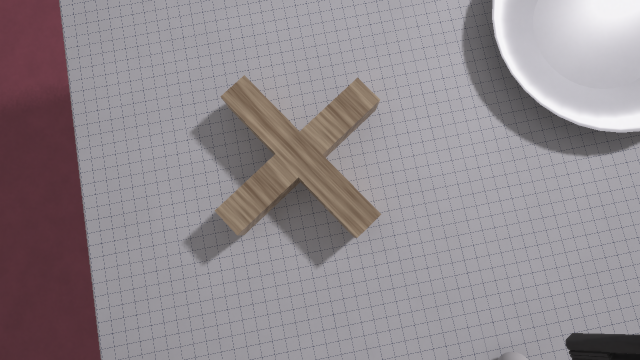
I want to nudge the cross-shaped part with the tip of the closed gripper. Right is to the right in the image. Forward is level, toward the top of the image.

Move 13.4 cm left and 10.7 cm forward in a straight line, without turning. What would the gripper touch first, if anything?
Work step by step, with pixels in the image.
Path of the gripper's tip: [574, 349] to [303, 137]
Height above the table: 12.9 cm to 12.9 cm
Nothing is in the way.
Answer: Nothing
